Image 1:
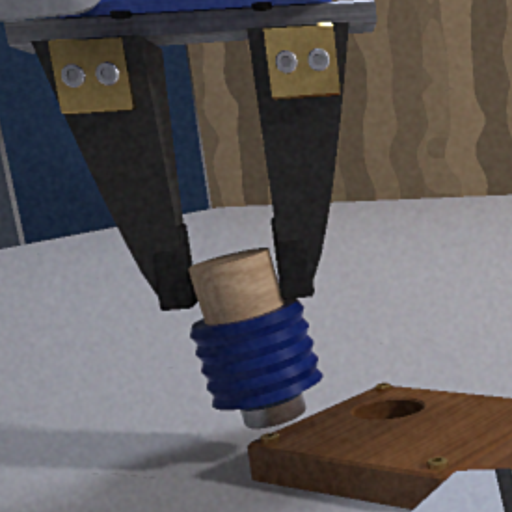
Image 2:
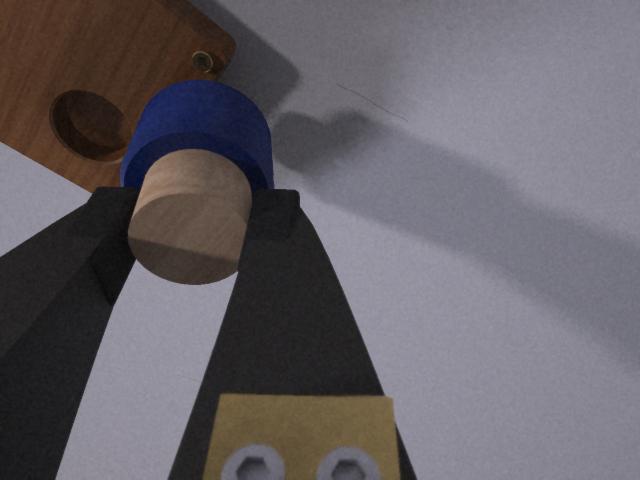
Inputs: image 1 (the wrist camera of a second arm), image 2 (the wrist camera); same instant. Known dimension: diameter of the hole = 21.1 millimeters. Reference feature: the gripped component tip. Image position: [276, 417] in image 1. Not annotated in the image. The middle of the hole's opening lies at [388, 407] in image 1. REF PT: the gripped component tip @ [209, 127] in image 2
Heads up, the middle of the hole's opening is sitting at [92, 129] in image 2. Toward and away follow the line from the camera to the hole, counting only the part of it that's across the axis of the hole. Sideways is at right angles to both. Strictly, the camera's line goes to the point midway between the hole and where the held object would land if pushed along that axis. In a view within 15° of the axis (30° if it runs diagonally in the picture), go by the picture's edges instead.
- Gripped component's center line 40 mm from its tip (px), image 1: [236, 284]
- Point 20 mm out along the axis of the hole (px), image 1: [381, 342]
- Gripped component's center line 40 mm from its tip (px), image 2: [194, 218]
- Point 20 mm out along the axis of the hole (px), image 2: [58, 168]
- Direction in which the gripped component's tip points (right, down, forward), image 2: [-0.11, -0.64, 0.76]
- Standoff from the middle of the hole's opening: 1.4 mm
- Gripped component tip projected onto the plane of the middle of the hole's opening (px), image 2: [210, 125]
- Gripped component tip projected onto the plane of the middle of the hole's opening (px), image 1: [276, 421]

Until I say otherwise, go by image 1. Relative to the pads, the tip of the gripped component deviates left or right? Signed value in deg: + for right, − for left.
+8

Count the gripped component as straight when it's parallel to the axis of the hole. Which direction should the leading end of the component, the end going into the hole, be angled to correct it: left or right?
left

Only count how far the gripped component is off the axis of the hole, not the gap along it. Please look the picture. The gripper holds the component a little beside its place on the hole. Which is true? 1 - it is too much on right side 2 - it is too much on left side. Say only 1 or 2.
2

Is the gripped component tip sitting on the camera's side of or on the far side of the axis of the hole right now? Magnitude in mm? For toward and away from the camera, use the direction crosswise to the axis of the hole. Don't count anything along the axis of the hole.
Camera's side, 0.9 mm

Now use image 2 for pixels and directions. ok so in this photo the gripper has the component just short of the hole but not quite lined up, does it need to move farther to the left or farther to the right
farther to the left
